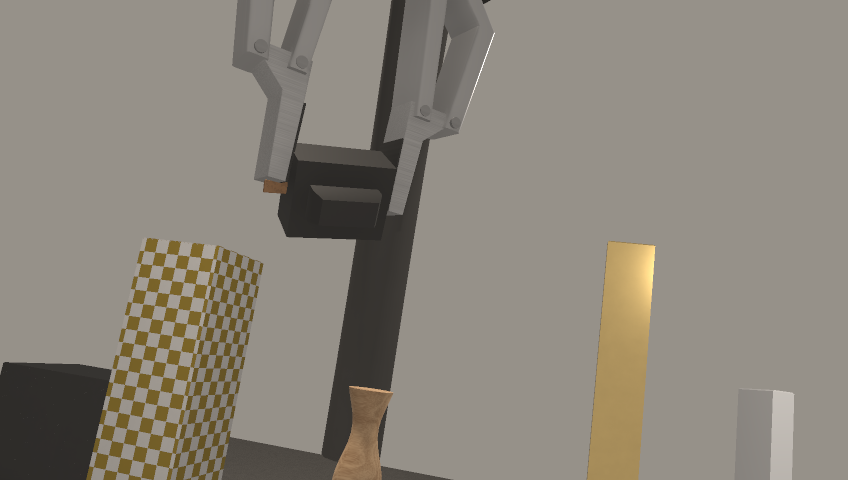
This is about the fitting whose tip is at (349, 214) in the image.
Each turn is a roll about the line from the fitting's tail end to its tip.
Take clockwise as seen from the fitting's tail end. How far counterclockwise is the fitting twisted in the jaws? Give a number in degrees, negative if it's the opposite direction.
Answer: -12

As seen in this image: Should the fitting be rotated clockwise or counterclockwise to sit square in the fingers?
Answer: Clockwise

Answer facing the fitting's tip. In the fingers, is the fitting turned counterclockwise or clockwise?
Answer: Counterclockwise

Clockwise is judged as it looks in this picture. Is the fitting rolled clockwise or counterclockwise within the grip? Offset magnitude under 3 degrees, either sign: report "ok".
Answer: Counterclockwise
